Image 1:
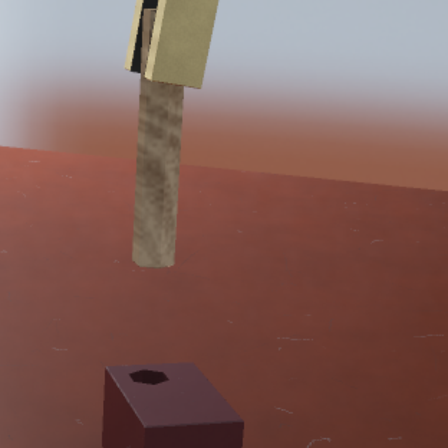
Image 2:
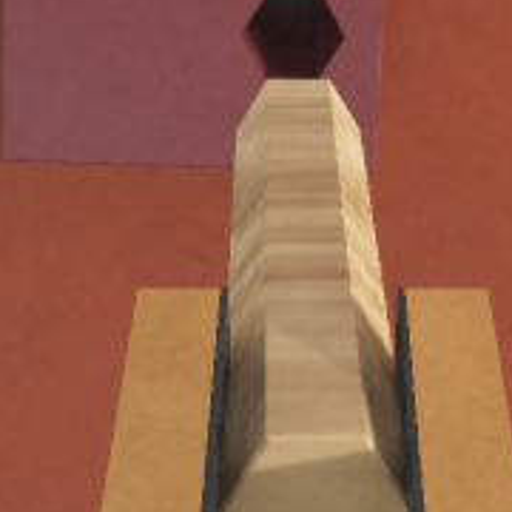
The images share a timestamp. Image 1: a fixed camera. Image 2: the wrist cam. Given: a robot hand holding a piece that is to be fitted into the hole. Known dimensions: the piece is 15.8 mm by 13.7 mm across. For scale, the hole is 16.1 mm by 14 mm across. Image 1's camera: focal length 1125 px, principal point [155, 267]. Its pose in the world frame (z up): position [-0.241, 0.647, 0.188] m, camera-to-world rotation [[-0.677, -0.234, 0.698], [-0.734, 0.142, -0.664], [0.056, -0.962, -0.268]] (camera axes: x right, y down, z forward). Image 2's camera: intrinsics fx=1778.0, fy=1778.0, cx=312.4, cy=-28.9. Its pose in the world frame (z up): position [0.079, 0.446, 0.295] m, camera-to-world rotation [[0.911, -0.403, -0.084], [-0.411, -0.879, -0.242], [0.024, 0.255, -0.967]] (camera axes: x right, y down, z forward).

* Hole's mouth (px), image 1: [148, 377]
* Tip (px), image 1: [152, 263]
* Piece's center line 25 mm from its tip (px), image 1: [156, 196]
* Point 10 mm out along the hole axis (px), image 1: [150, 352]
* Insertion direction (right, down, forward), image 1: [-0.06, 0.96, 0.27]
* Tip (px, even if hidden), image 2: [298, 129]
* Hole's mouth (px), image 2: [293, 35]
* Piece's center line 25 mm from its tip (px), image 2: [301, 202]
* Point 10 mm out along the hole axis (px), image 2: [294, 55]
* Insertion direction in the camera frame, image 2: [-0.02, -0.25, 0.97]
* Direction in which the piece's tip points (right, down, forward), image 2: [-0.02, -0.25, 0.97]
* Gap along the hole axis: 44.8 mm
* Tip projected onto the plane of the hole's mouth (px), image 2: [293, 29]
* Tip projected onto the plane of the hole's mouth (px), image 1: [146, 377]
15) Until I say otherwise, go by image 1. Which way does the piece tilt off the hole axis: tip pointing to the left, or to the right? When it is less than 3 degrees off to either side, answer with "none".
none
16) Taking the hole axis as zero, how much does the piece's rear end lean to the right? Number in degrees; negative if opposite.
0
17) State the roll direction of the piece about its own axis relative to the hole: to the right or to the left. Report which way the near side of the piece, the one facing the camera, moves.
Right
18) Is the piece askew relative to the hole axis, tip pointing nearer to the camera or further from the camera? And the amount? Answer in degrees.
0 degrees
